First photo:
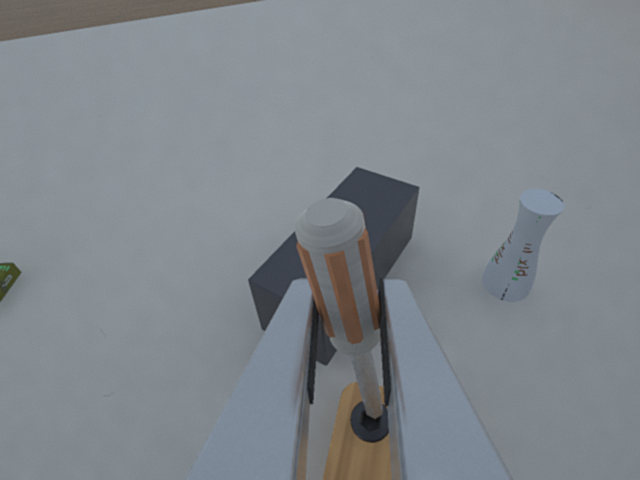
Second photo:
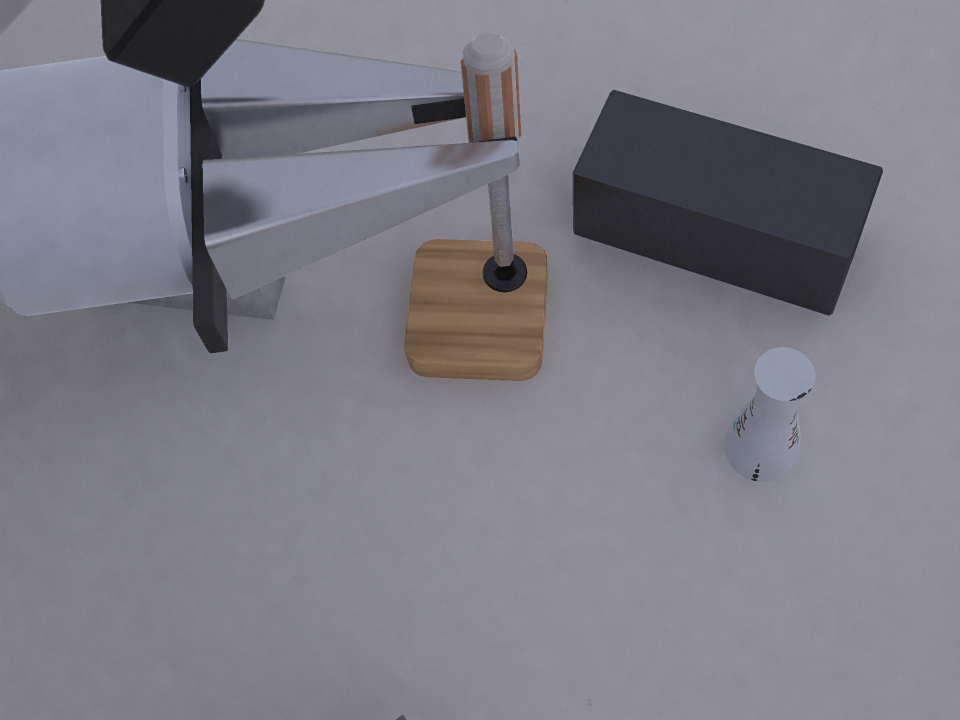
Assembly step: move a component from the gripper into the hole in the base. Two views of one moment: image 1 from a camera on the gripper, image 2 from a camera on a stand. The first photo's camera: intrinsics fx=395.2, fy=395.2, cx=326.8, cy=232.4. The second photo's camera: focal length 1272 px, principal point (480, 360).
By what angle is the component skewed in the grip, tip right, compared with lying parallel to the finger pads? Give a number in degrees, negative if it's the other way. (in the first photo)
9
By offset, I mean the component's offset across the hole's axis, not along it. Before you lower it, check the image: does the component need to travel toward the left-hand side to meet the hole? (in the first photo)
Yes
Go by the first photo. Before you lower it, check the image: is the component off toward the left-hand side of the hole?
No
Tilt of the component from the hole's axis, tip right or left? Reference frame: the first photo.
Right
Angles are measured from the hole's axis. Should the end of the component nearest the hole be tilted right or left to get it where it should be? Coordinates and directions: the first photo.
left
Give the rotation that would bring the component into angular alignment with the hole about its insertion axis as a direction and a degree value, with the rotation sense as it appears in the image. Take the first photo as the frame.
clockwise 11 deg
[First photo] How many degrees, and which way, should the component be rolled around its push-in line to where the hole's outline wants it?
11° clockwise.
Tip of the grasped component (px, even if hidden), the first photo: (374, 409)
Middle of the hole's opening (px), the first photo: (370, 419)
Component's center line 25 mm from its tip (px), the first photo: (366, 377)
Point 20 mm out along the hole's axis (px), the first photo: (373, 397)
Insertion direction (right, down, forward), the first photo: [0.04, 0.72, 0.70]
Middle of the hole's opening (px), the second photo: (504, 271)
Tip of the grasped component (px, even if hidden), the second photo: (504, 260)
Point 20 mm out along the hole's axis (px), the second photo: (501, 241)
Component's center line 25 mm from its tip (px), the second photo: (500, 212)
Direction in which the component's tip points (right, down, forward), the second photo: [0.06, 0.58, 0.81]
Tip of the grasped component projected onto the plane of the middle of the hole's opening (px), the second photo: (505, 273)
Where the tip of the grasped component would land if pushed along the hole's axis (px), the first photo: (373, 419)
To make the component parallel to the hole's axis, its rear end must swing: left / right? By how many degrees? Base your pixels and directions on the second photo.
1° left
